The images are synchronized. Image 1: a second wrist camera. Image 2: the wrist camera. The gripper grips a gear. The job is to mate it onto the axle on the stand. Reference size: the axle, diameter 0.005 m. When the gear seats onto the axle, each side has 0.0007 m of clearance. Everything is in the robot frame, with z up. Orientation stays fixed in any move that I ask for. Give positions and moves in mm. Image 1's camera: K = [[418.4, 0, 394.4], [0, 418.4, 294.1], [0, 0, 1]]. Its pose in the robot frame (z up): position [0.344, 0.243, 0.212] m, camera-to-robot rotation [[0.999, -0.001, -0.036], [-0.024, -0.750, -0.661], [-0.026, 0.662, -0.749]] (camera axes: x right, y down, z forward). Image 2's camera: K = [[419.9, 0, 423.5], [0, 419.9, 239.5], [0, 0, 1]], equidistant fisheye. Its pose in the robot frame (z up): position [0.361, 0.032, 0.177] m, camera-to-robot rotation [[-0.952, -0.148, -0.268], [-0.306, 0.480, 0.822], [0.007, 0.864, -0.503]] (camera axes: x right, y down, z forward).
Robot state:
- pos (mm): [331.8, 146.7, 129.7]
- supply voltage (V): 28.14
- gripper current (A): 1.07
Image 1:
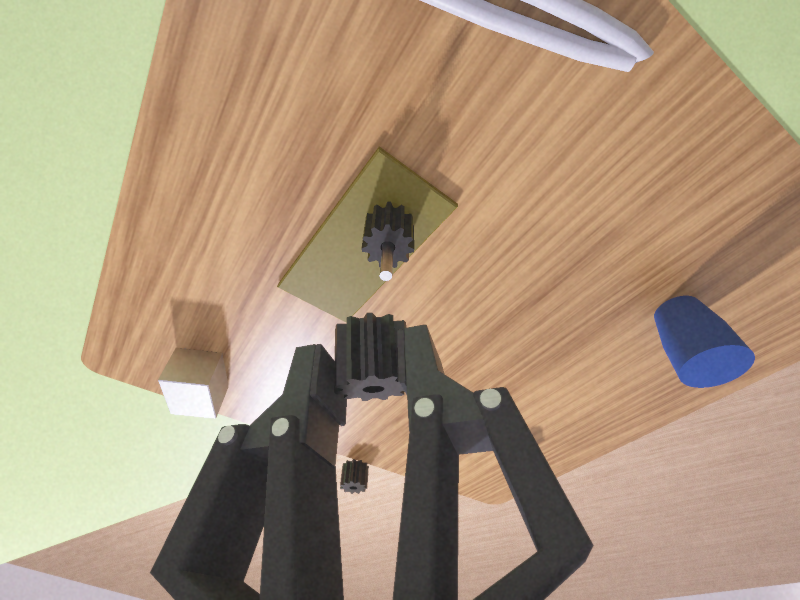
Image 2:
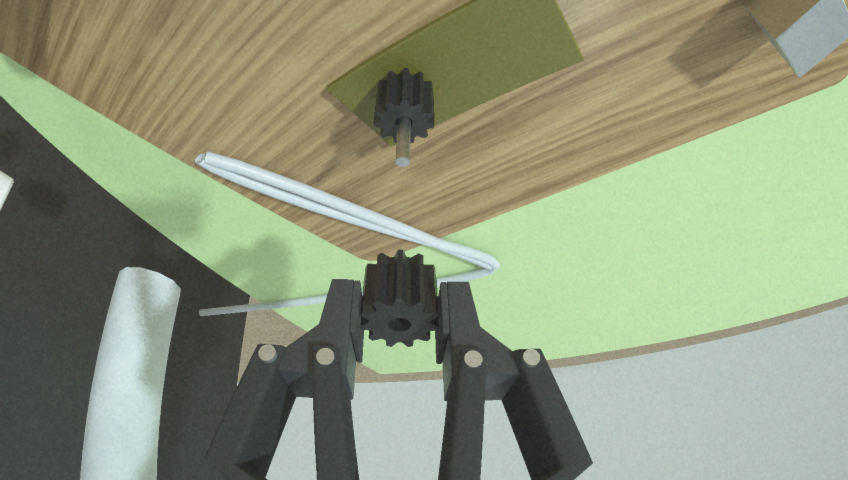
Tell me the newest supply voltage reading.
28.14 V
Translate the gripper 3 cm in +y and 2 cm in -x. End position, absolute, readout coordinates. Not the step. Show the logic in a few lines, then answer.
Now at [331.8, 146.7, 129.7]
Move by [-20.0, 30.0, 0.0]
x: 331.8 - 20.0 = 311.8
y: 146.7 + 30.0 = 176.7
z: 129.7 + 0.0 = 129.7
Final answer: [311.8, 176.7, 129.7]
